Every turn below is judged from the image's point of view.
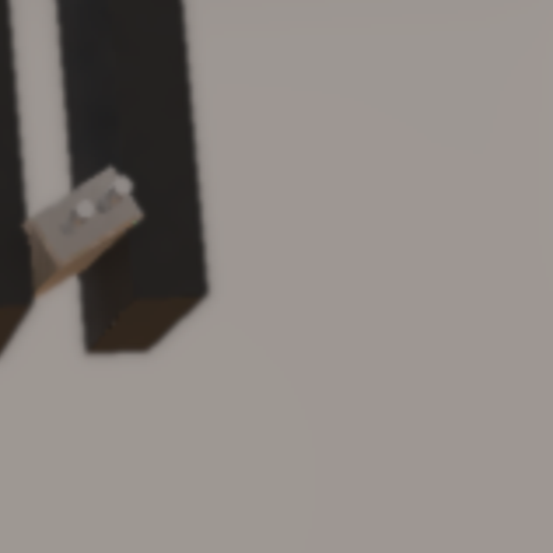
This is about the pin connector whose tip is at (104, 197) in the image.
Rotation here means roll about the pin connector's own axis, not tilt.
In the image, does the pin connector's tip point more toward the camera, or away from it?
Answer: toward

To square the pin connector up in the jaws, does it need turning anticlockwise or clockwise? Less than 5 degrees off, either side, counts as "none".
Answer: clockwise
